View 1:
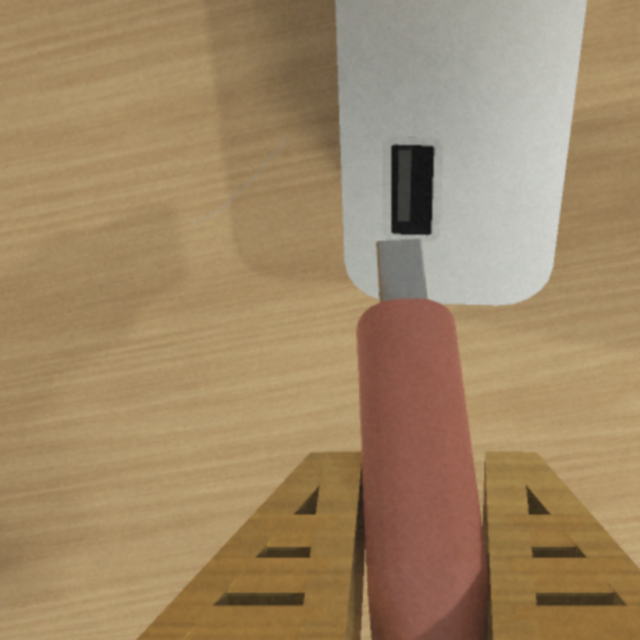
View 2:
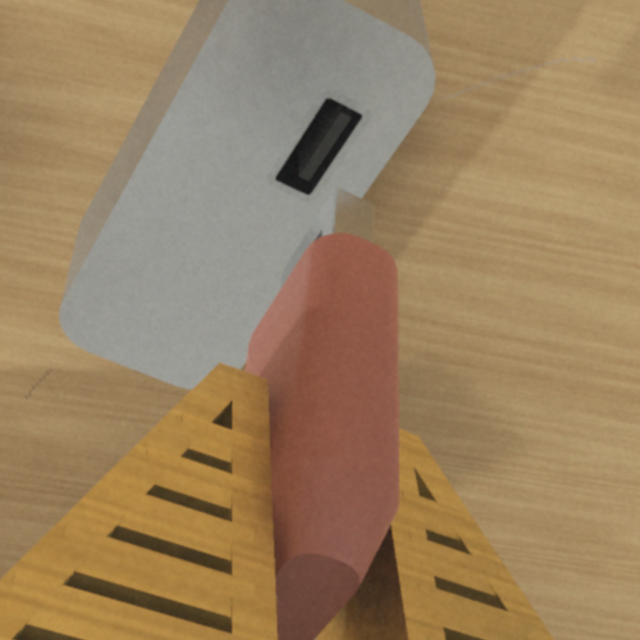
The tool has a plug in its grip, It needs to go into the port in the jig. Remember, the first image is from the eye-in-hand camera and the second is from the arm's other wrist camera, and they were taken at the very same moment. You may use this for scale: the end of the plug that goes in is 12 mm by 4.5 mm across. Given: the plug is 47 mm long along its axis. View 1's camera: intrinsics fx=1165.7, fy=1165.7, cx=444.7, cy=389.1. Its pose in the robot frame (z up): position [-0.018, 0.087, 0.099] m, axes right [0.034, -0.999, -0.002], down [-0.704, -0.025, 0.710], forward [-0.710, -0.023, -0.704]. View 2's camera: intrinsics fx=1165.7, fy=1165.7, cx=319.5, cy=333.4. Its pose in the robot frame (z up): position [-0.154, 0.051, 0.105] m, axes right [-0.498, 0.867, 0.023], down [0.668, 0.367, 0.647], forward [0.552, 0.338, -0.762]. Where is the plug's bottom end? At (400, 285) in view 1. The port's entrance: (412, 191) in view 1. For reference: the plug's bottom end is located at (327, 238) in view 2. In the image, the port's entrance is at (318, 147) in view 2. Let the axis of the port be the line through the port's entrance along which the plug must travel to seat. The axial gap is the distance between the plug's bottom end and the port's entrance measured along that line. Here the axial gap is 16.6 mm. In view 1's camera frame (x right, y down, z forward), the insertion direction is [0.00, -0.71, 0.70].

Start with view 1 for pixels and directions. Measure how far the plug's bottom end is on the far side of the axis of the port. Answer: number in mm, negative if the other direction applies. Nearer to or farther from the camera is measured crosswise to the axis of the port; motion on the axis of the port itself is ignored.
0
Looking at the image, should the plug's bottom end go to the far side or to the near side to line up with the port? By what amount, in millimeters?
0 mm
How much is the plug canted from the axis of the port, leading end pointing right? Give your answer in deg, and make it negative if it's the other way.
-5
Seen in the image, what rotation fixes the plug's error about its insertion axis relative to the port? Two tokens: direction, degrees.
clockwise 2
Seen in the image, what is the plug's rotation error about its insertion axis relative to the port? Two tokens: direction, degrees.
anticlockwise 2
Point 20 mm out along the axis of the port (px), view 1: (407, 309)
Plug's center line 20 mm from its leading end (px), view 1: (412, 429)
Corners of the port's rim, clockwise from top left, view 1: (391, 143), (434, 145), (431, 235), (390, 234)
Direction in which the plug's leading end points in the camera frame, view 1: [-0.08, -0.71, 0.70]
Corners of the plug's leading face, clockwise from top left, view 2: (336, 184), (375, 203), (319, 288), (281, 271)
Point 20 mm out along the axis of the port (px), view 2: (322, 253)
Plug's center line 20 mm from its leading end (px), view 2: (317, 361)
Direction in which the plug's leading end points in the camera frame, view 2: [0.05, -0.61, 0.79]
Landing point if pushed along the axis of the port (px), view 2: (323, 152)
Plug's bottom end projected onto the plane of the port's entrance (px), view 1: (404, 189)
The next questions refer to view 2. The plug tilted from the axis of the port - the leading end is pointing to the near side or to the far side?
Far side
